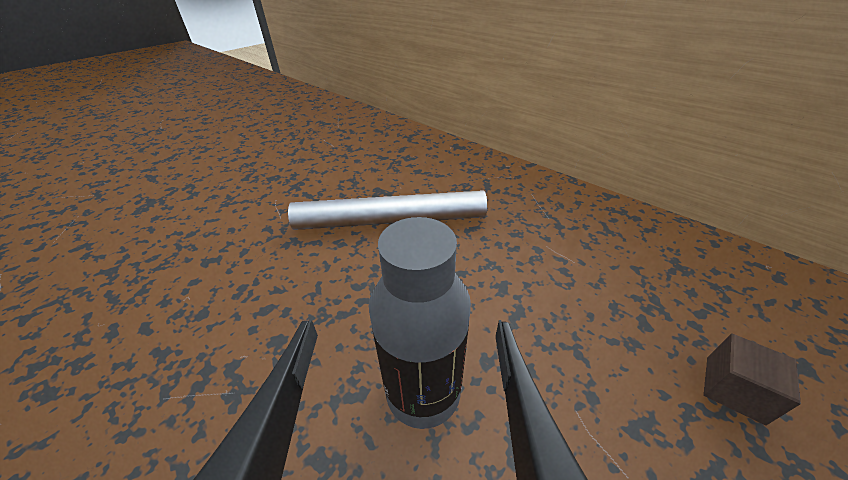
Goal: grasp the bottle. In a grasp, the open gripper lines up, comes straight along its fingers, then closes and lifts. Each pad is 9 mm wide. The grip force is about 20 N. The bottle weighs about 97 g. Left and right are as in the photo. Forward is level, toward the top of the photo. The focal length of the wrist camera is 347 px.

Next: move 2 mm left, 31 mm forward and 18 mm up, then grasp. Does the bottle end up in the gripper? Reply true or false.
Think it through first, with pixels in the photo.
Open fingertips: [318, 227] and [485, 227]
Their height above the table: 114 mm
Way in: clear.
The fingers overlap it by 20 mm from their tips.
Width at the pads: 27 mm
Once gripped, the pads press on it head-on.
Weight: about 97 g
Center of mass: [421, 340]
The pads can hold that.
Answer: true

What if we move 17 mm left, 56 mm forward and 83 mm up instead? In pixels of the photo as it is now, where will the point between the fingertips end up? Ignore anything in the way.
[340, 6]

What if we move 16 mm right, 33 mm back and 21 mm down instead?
[455, 458]
